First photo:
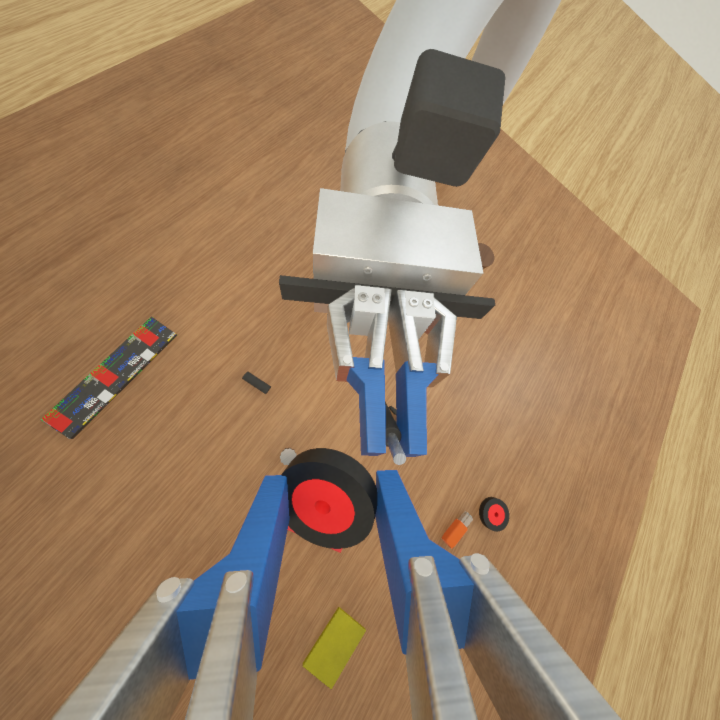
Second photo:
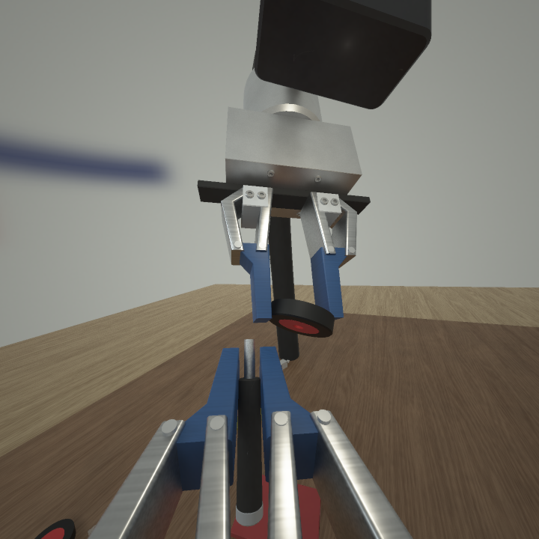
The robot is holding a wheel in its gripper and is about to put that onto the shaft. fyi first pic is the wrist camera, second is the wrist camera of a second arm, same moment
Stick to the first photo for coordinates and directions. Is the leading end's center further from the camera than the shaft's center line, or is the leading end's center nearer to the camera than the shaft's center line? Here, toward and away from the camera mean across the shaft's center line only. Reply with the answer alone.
Further
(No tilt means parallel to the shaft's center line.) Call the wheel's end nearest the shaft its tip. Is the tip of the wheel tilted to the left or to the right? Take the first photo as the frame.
The tip is tilted to the right.
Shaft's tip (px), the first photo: (399,459)
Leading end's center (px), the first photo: (330,489)
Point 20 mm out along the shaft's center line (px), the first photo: (412,489)
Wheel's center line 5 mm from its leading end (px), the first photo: (326,498)
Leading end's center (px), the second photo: (298,327)
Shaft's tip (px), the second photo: (249,339)
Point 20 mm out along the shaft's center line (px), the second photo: (249,303)
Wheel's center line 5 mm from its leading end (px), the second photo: (300,319)
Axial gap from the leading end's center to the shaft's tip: 0.7 cm
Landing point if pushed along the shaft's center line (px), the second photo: (299,338)
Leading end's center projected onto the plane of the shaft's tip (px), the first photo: (330,478)
